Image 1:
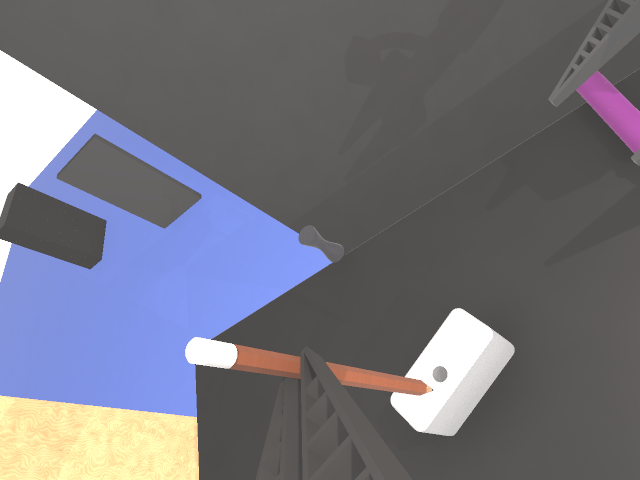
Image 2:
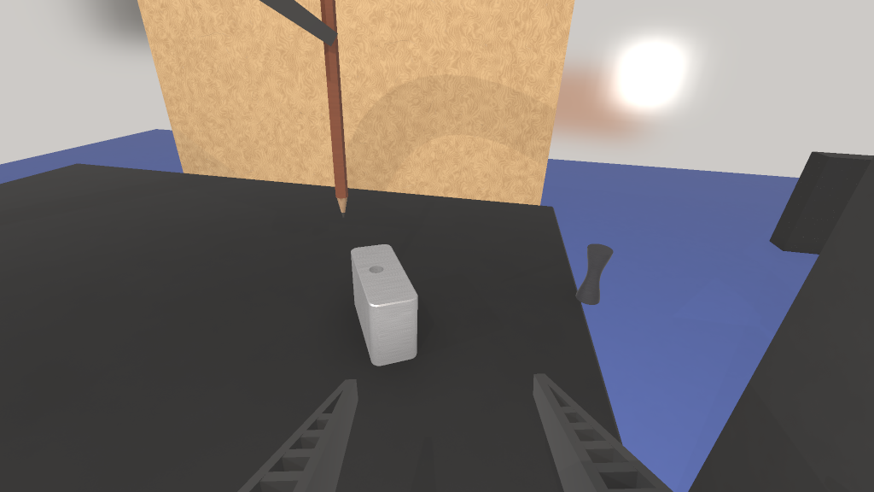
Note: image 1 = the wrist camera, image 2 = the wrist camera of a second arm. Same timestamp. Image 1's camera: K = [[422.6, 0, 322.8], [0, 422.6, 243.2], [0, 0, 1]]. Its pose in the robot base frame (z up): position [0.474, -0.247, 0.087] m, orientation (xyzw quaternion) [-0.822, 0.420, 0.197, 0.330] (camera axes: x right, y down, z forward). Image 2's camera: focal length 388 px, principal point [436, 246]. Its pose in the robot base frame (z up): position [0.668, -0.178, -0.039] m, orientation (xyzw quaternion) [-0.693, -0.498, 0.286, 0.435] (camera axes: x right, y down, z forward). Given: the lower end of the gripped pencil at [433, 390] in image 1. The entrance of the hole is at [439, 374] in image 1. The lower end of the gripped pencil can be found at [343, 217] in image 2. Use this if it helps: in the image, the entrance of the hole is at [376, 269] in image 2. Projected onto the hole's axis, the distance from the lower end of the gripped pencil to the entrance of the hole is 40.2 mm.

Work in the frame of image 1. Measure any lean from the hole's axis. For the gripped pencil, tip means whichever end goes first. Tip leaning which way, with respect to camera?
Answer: Toward the camera.
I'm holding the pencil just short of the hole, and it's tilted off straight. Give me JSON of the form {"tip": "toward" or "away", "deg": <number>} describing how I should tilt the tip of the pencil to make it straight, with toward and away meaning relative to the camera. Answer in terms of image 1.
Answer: {"tip": "away", "deg": 2}
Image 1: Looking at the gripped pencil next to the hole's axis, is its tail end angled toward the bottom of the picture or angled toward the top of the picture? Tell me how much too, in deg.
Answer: Down, 4 degrees
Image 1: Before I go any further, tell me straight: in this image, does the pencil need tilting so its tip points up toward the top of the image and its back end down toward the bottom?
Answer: No
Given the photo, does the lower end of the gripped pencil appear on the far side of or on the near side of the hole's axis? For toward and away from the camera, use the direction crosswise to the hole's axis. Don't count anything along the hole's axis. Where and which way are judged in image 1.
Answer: Near side
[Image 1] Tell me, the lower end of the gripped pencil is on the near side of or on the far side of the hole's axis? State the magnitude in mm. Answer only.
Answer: Near side, 17 mm
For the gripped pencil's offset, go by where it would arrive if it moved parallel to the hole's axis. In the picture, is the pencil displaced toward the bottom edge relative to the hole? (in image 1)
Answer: Yes
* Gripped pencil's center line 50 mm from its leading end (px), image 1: [381, 381]
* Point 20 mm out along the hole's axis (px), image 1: [426, 368]
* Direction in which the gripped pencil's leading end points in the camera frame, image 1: [0.65, 0.32, 0.69]
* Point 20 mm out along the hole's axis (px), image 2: [375, 243]
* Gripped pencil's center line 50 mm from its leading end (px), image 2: [337, 137]
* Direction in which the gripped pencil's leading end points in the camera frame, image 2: [-0.02, 0.92, 0.38]
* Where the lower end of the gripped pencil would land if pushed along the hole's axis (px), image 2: [347, 271]
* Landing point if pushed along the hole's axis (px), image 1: [460, 398]
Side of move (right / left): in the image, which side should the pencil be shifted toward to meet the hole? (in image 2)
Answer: Right
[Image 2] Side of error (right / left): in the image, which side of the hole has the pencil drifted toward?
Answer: Left
